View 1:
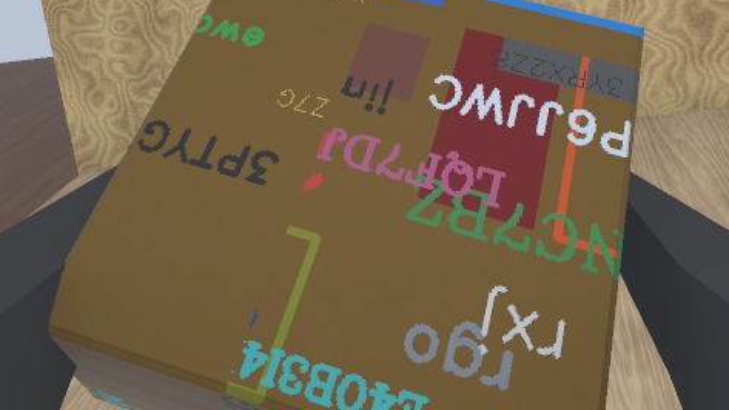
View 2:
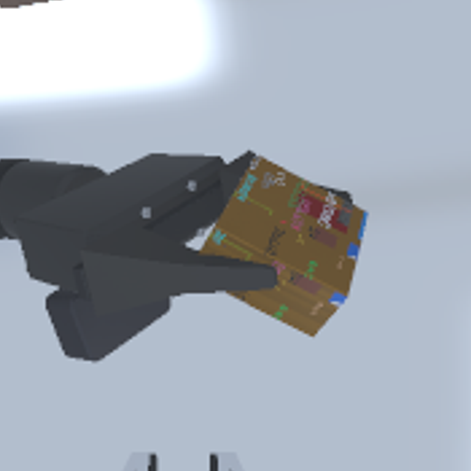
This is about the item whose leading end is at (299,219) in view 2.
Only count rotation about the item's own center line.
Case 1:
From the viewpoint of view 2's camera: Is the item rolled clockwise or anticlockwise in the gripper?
anticlockwise

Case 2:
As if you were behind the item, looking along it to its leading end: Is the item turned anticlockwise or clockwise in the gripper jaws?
clockwise

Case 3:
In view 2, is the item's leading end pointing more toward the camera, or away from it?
toward

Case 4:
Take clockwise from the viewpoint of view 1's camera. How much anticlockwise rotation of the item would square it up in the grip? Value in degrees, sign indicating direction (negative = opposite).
+16.6
